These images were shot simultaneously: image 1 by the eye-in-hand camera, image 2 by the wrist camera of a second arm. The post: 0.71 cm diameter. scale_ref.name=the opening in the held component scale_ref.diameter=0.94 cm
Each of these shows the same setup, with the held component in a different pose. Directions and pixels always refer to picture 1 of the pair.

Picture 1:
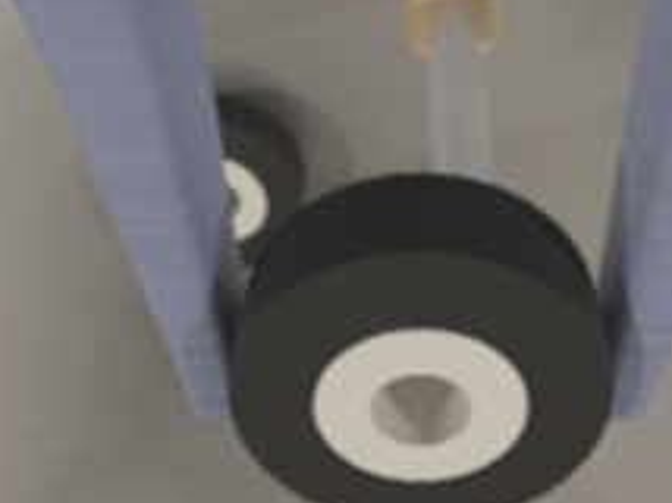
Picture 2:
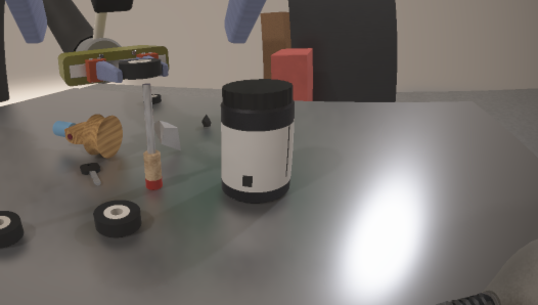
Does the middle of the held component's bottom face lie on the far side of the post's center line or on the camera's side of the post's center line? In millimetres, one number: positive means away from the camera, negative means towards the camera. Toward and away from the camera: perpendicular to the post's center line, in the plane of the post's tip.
+1.3

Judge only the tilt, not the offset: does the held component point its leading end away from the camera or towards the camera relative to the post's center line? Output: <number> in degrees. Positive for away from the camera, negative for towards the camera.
0

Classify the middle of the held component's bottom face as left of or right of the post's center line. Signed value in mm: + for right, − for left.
-4.8
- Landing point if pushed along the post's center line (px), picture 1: (420, 276)

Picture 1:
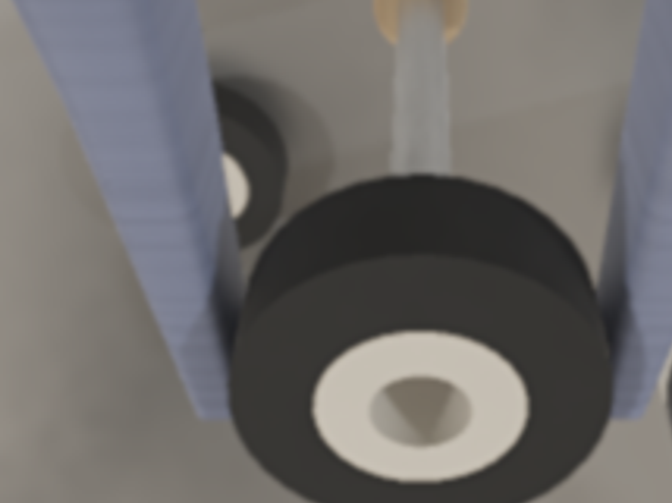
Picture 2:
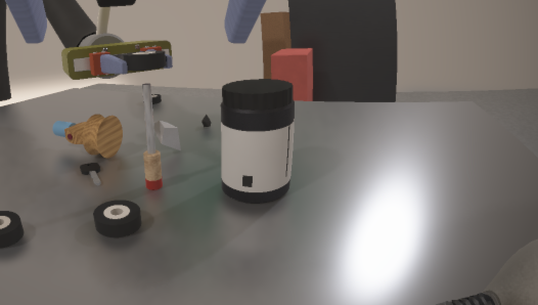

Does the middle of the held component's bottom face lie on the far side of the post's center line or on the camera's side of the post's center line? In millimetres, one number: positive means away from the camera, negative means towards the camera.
+0.4

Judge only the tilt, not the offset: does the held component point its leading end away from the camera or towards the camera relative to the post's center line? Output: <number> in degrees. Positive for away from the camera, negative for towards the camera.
0

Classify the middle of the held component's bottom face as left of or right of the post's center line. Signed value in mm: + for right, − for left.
0.0
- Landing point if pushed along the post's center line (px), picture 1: (420, 241)

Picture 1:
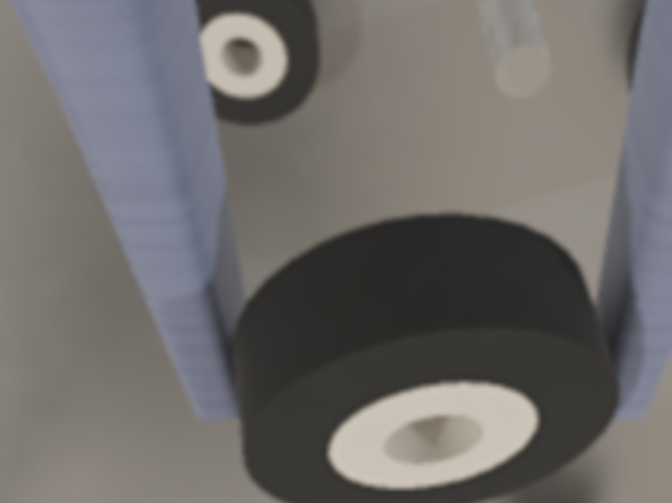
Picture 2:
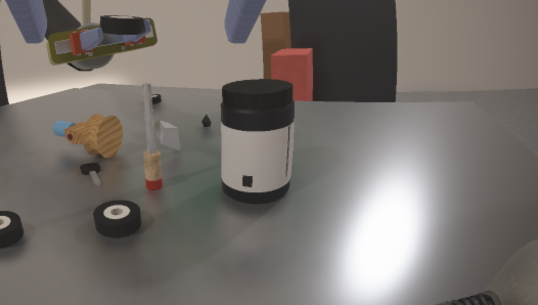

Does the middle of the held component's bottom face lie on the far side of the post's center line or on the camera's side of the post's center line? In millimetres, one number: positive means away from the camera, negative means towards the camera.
-3.9

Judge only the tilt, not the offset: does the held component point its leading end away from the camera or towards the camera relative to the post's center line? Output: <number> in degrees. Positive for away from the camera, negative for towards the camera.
-9

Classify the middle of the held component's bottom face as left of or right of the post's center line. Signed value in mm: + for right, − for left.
-17.0
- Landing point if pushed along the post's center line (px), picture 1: (386, 74)

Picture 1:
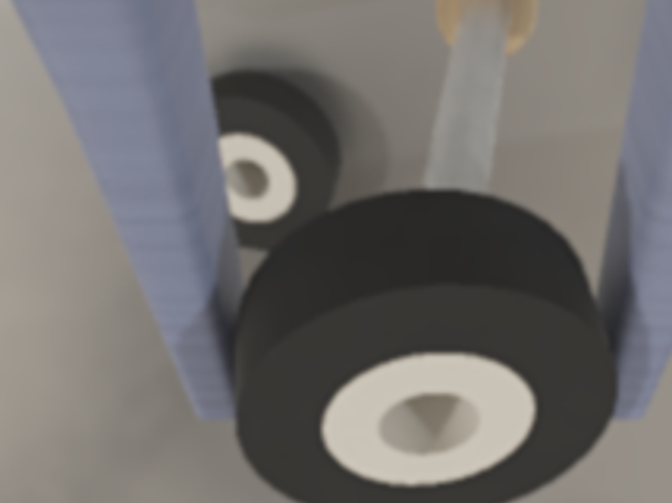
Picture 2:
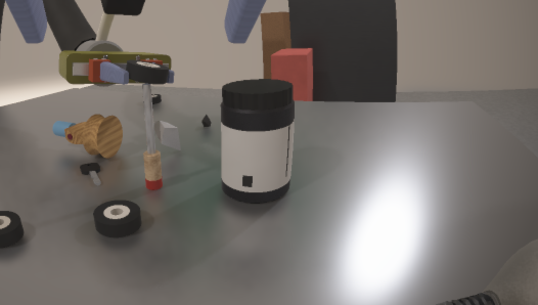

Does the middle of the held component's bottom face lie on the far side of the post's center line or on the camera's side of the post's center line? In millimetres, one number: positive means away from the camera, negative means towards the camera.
+4.4

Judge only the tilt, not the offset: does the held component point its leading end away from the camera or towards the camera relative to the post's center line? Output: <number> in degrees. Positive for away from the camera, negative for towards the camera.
-5

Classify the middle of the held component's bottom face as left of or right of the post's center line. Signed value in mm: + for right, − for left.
-1.4
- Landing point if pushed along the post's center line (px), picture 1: (421, 295)

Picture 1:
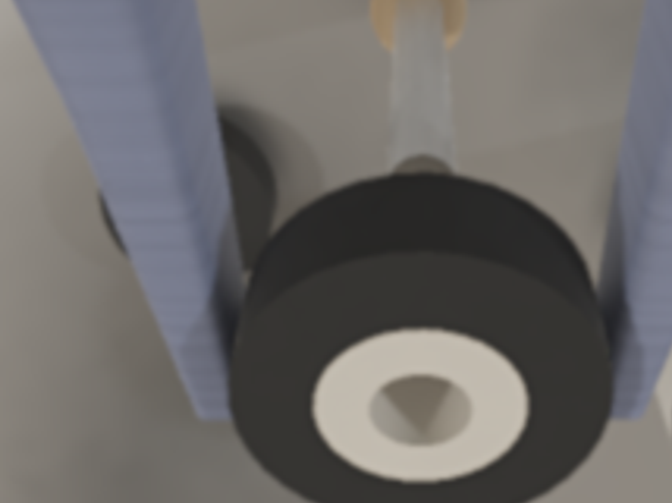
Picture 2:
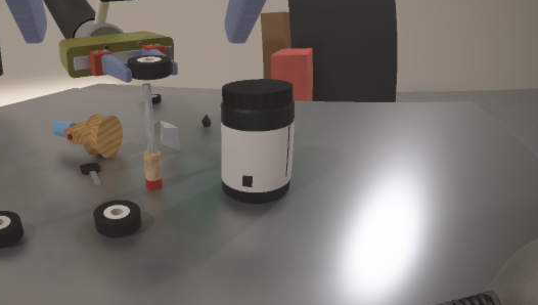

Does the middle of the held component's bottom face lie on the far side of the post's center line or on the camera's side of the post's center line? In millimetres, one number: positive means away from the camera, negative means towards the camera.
+9.8

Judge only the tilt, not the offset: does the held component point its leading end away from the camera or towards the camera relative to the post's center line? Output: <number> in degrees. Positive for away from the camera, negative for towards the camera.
-7

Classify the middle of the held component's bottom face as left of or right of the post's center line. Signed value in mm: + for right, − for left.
-0.4
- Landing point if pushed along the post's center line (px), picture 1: (420, 276)

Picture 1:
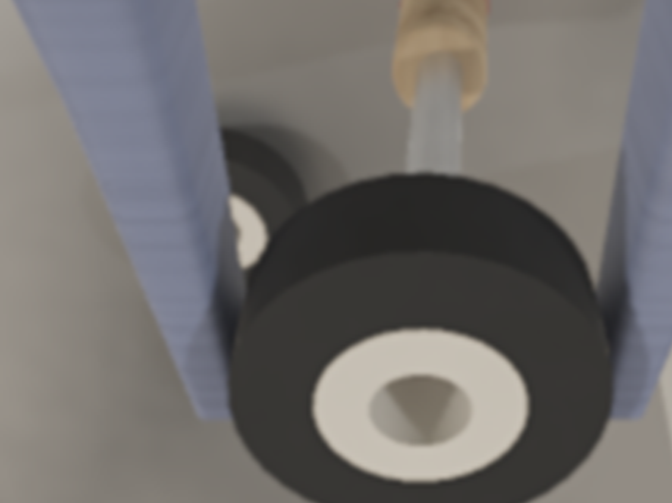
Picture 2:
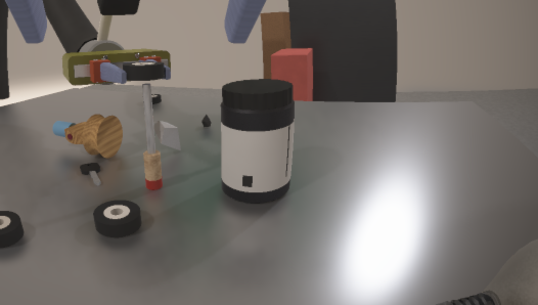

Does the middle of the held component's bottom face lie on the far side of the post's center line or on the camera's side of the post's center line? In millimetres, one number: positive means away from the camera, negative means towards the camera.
-5.3

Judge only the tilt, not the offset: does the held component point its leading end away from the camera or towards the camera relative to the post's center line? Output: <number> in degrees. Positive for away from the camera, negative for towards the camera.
0
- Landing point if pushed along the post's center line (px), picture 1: (422, 295)
